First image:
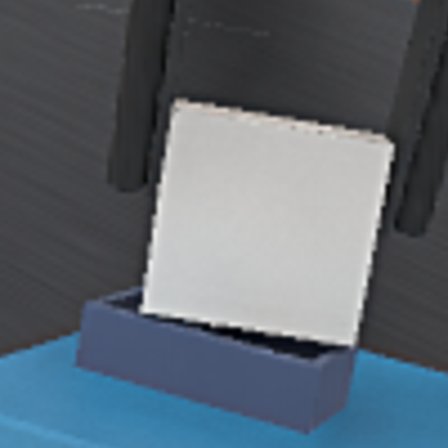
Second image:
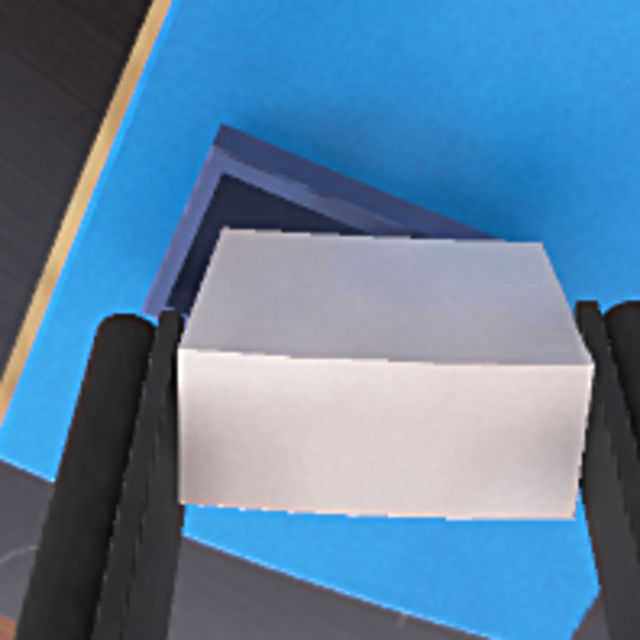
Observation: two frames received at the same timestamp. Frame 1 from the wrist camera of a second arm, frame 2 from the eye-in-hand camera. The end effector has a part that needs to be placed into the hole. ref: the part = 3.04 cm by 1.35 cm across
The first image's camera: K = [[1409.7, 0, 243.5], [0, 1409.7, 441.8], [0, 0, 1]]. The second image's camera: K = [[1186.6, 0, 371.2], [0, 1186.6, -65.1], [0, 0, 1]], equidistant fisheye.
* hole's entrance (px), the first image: (224,323)
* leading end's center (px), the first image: (247,319)
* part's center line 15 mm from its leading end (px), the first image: (265,217)
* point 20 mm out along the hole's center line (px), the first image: (250,186)
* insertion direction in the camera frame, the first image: [-0.19, 0.94, 0.30]
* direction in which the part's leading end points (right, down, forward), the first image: [-0.17, 0.94, 0.30]
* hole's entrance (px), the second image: (345,303)
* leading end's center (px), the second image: (378,301)
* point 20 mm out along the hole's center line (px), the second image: (347,391)
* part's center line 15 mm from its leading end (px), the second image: (380,367)
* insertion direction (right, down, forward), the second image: [-0.03, -0.07, 1.00]
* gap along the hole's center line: 1.1 mm
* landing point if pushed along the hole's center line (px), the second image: (378,297)
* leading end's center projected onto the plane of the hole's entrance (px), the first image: (245,326)

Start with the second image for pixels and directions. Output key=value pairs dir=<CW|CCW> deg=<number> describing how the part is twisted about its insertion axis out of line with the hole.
dir=CCW deg=21

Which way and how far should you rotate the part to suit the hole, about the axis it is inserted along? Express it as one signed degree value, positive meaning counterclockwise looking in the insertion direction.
-21°

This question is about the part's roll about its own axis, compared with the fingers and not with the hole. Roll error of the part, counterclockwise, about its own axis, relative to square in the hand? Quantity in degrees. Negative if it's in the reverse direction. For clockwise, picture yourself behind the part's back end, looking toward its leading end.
-4

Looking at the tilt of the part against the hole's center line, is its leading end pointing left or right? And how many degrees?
1° right

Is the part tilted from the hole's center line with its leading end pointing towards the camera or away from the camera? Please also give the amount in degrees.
0°
